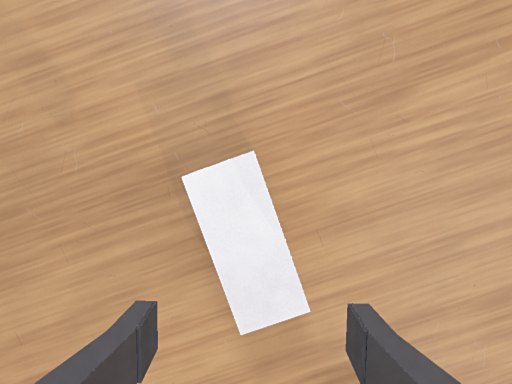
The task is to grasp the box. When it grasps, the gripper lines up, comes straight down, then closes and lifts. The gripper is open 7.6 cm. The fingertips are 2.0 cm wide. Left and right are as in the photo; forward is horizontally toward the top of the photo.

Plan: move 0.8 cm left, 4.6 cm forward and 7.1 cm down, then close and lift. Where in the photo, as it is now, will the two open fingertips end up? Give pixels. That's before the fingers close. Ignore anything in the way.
[171, 192] and [305, 194]

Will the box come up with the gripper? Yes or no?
Yes
